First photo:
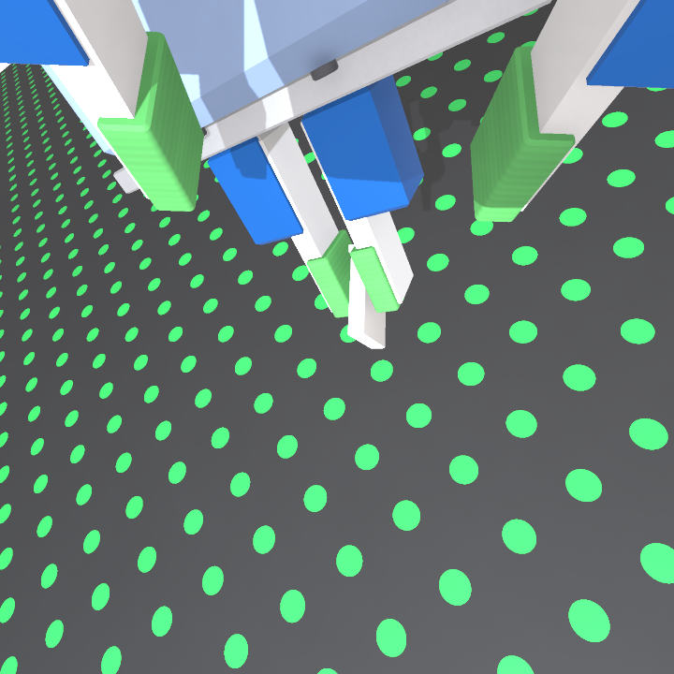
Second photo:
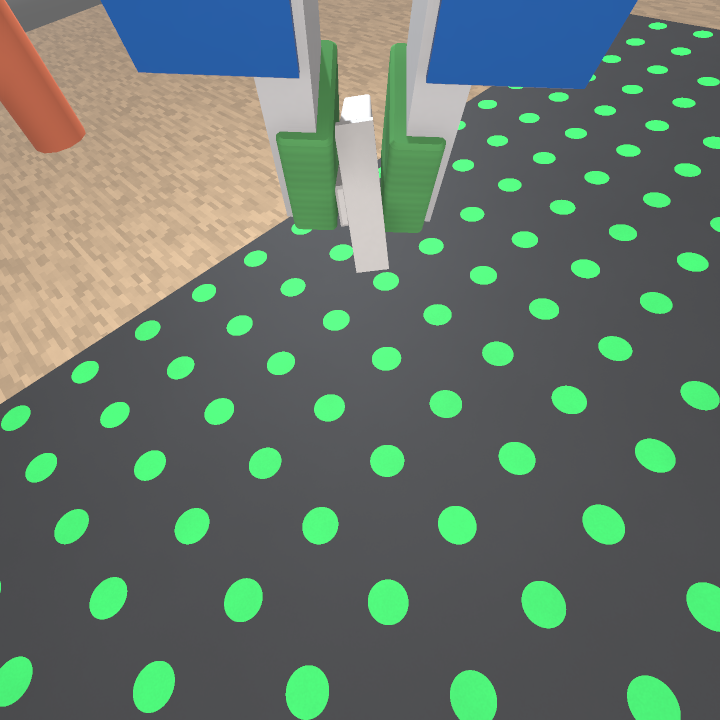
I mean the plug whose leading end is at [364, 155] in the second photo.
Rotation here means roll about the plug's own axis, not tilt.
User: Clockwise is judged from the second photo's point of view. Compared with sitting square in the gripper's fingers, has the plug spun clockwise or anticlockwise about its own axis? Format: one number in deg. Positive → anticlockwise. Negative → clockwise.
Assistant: 10

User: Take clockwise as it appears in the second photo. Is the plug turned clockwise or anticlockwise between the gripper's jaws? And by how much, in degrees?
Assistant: anticlockwise, 10 degrees

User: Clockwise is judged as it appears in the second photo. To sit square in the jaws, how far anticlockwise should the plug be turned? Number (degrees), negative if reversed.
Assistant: -10
